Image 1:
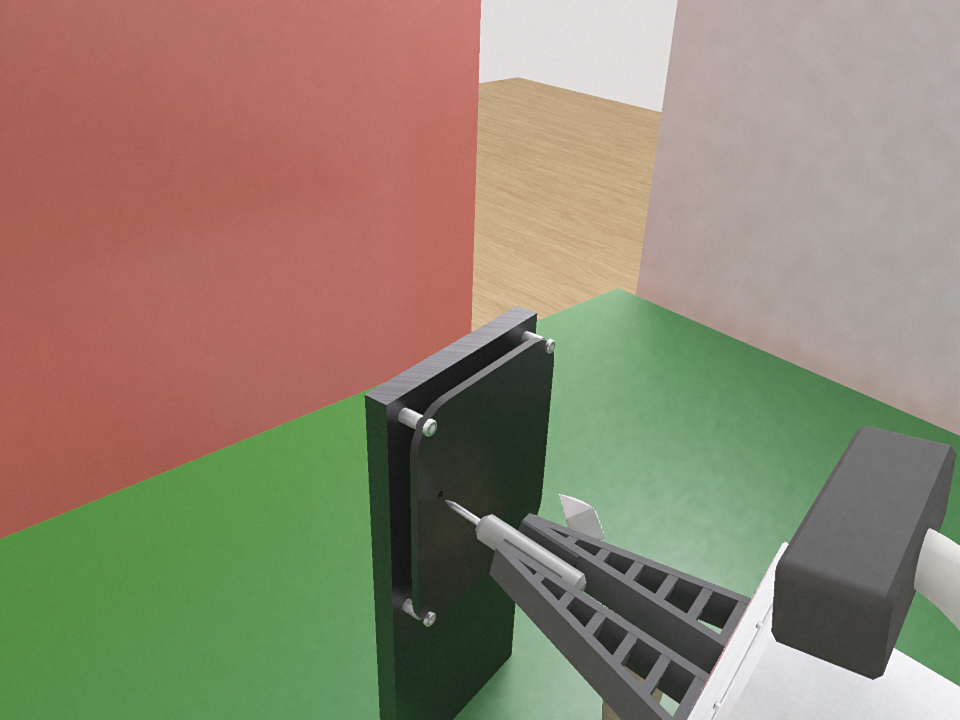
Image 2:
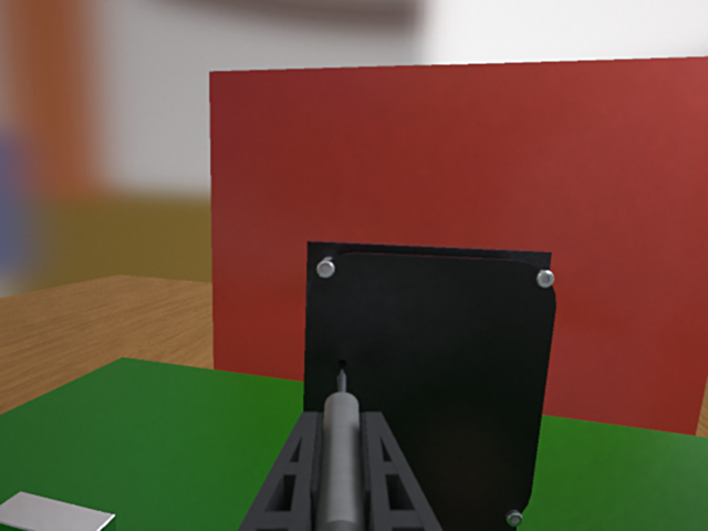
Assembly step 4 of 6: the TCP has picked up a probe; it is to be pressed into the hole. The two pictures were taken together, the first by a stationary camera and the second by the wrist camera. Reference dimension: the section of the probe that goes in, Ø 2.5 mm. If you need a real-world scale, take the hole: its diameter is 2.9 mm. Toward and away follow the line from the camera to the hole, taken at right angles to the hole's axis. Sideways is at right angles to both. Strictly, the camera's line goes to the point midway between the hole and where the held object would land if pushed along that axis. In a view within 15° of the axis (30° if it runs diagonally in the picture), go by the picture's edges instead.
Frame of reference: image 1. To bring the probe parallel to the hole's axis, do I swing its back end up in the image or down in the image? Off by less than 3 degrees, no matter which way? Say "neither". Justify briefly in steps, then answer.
Tip at [444, 500]
50 mm back along its center line: [566, 580]
If it were straight, that would be at [567, 565]
The difference has a component of 13.6 px down in the image
At about 3.18 px/mm, that's 13.6 / 3.18 = 4.3 mm
Its back end leans asin(4.3 / 50) = 5° that way, so its tip points up in the image
Answer: Up
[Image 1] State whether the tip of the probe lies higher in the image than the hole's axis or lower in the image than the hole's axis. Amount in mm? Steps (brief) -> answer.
Tip at [444, 500], hole at [440, 494]
Gap along the axis ≈ 2.0 mm
Pushed straight in, it lands at [440, 497]
Its miss has a component of 2.9 px down in the image
Scale that way ≈ 2.91 px/mm
Offset = 2.9 / 2.91 = 1.0 mm
Answer: Lower, 1.0 mm
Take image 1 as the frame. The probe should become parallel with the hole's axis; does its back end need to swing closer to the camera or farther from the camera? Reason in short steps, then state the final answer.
If it were straight, the probe would be seen about 61° from end-on
It's seen about 70° from end-on
Its back end leans 70 - 61 = 9° farther from the camera, so its tip points closer to the camera
Answer: Closer
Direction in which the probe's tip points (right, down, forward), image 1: [-0.80, -0.45, 0.39]
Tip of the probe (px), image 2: [341, 370]
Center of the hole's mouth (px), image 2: [342, 363]
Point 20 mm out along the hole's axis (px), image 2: [339, 393]
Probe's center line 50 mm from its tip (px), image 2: [340, 517]
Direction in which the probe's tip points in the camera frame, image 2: [-0.03, -0.31, 0.95]
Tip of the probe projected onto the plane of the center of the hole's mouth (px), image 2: [342, 367]
